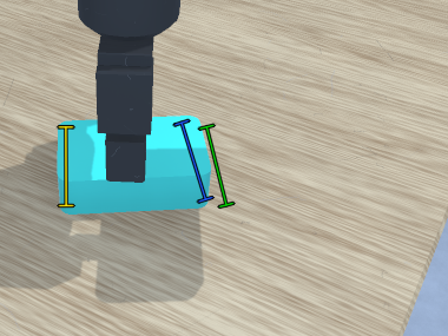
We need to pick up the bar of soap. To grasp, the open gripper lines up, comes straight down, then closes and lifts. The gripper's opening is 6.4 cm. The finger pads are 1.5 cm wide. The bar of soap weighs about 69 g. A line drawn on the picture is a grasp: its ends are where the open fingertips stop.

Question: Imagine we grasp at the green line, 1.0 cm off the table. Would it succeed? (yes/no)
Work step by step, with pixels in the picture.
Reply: Open fingertips: [206, 127] and [226, 205]
Way in: clear.
The fingers overlap it by 1.3 cm from their tips.
They only catch its edge, so the first finger pushes it aside.
Answer: no
